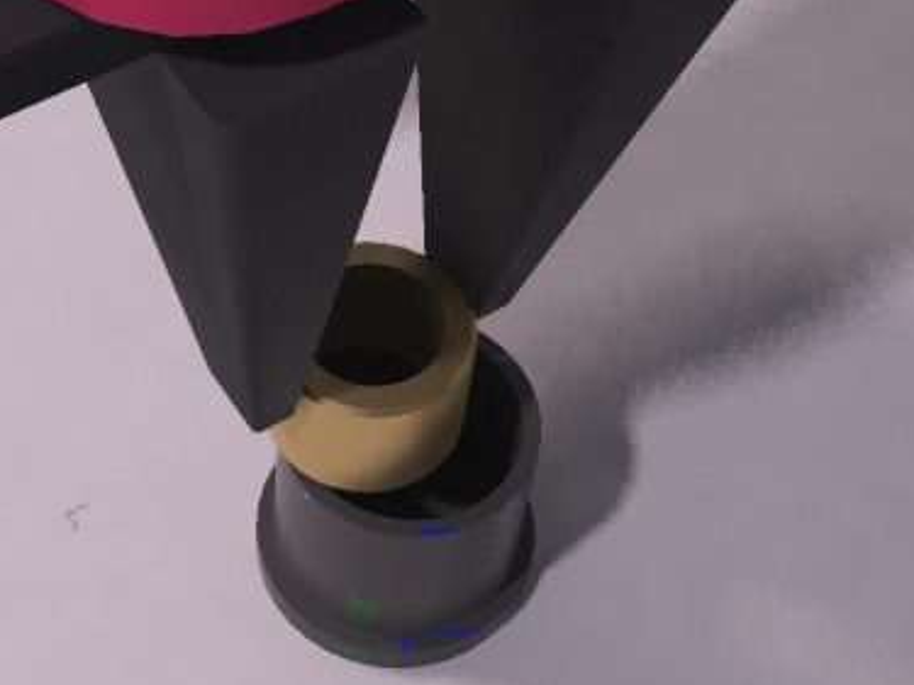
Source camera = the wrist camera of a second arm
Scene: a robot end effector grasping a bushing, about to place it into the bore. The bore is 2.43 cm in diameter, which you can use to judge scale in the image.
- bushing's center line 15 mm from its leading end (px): [372, 324]
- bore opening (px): [409, 420]
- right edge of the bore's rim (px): [522, 433]
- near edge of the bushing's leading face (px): [353, 491]
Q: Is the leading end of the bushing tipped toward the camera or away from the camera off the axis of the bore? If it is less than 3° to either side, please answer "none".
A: none
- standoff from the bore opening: 2 mm
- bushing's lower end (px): [363, 404]
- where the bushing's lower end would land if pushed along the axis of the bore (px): [362, 413]
